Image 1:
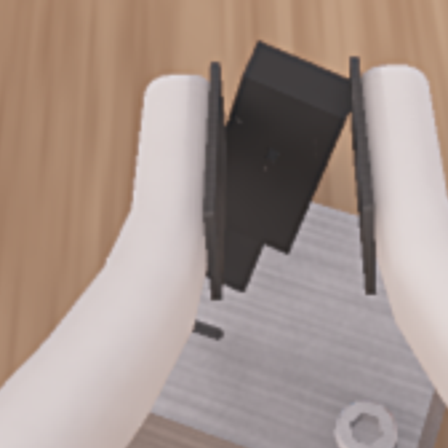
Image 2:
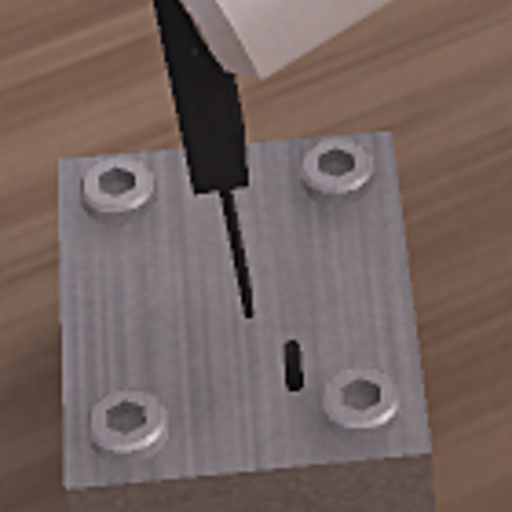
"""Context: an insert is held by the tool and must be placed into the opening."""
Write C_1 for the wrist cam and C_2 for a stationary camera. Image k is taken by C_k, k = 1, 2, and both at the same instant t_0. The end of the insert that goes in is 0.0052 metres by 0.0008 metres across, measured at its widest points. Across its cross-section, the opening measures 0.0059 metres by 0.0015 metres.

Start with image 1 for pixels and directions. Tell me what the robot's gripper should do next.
Swing the insert's upper end 14° left and 4° away from the camera, pivoting on its lower end. Shift the insert 3.6 mm left and 1.6 mm toward the camera. Then guide it straight in.
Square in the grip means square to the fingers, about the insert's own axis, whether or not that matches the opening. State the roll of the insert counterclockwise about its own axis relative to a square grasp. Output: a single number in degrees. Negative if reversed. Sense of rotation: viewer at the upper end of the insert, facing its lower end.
-21
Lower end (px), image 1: [224, 282]
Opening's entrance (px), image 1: [200, 328]
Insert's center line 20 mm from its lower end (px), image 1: [259, 192]
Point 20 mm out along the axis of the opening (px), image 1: [184, 237]
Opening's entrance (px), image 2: [293, 365]
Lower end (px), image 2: [248, 301]
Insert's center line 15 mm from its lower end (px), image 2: [218, 154]
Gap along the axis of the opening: 6.3 mm
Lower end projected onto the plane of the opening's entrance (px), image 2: [254, 349]
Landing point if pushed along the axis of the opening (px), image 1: [228, 309]
